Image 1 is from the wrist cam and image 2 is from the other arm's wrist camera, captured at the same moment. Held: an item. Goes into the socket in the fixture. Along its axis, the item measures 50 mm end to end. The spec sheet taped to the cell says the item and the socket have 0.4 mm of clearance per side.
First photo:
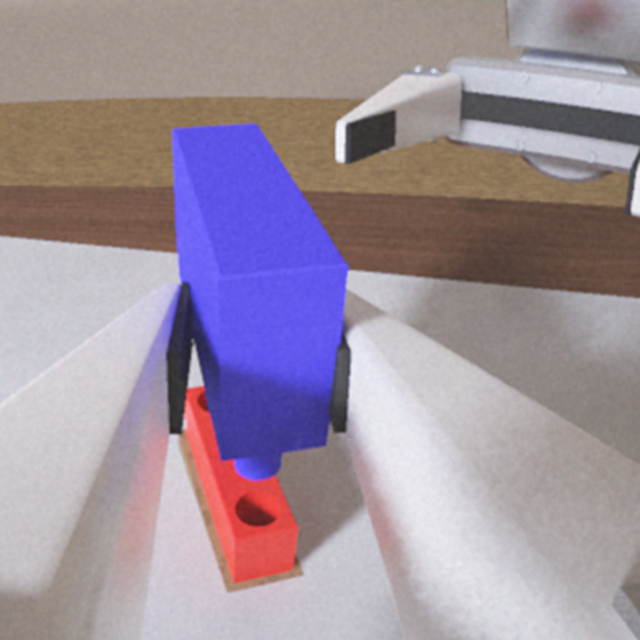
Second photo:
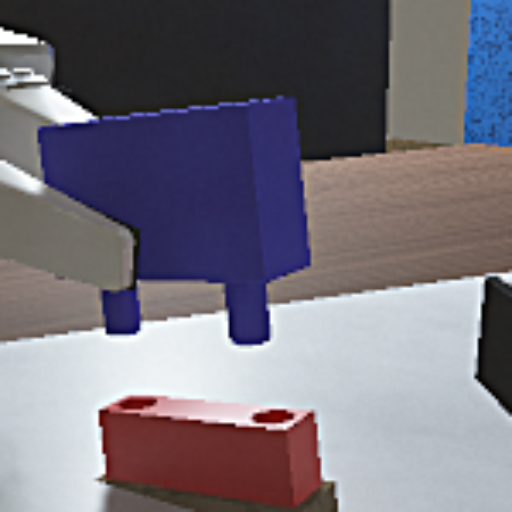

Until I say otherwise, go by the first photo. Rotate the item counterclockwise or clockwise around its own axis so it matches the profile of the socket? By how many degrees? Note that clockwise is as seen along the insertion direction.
counterclockwise, 5 degrees
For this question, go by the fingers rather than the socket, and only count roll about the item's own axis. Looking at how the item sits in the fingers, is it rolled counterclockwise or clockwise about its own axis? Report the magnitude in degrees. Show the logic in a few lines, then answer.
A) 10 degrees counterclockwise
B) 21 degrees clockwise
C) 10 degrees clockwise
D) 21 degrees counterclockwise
Across its leading end, its midline runs from [220, 405] to [260, 400]
Square in the fingers, that would run from [219, 403] to [260, 402]
So it's rolled about 10° counterclockwise
So: A
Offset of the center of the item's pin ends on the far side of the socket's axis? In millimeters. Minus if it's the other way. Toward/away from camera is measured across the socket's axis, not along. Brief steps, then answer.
The first photo: leading end at [240, 402], socket at [235, 450]
The second photo: leading end at [184, 336], socket at [201, 409]
Let g be the gap along the axis, d the offset away from the first photo's camera, and s the offset to the right in the first photo
s ≈ 0.8 mm
In the first photo it looks 9.9 mm out along the axis: 0.69 g + 0.73 d = 9.9
In the second photo it looks 16.2 mm out along the axis: 0.95 g - 0.23 d - 0.2 s = 16.2
Solving: g = 16.7 mm, d = -2.2 mm
So: -2.2
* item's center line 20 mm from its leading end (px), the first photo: [241, 325]
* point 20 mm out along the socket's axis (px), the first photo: [236, 384]
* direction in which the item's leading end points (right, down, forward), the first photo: [0.00, 0.86, 0.51]
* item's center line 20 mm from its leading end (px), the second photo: [173, 248]
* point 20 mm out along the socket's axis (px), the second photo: [191, 322]
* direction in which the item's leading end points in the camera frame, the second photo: [0.13, 0.98, 0.13]
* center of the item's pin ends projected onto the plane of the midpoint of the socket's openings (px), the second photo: [192, 409]
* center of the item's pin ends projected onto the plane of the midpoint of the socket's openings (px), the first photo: [239, 457]
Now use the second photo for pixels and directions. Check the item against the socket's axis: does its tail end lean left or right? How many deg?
0 degrees
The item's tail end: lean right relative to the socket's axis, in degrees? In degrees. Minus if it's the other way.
0
